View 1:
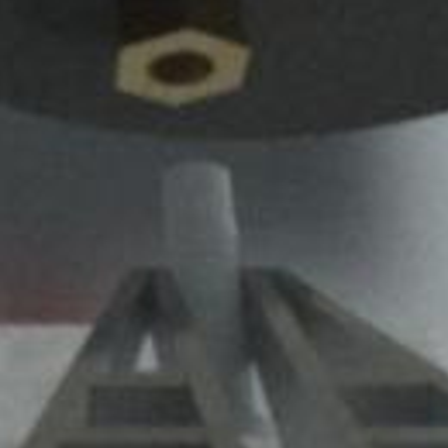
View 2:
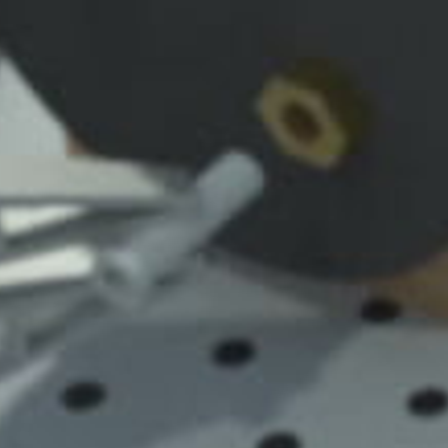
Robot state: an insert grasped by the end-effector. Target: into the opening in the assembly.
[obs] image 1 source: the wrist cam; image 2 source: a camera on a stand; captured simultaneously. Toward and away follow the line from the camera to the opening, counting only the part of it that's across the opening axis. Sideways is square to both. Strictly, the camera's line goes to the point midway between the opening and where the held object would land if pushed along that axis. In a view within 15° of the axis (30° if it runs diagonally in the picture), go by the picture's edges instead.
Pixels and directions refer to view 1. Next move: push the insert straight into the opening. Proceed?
Yes. It's lined up and straight, so push it straight in.
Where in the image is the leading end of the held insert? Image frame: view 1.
(195, 177)
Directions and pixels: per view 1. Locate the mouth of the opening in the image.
(181, 68)
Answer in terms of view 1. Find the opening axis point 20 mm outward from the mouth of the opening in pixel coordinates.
(202, 262)
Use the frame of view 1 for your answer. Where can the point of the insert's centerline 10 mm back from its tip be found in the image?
(206, 280)
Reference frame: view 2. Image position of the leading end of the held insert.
(243, 172)
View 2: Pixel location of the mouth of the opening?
(300, 123)
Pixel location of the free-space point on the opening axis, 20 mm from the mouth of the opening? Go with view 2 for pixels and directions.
(202, 210)
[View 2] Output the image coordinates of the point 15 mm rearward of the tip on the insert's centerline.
(167, 238)
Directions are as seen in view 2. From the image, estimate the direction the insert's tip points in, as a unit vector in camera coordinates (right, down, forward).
[0.50, -0.56, 0.66]
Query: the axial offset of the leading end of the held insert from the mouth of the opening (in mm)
11.7
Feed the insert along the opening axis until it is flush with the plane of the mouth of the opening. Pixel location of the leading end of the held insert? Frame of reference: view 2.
(300, 122)
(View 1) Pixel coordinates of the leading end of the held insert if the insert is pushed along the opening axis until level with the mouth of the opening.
(183, 68)
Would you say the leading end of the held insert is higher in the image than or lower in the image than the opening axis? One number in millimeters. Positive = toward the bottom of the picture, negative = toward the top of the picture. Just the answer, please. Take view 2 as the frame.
-0.1
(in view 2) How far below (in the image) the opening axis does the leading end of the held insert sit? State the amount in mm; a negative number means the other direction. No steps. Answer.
-0.1
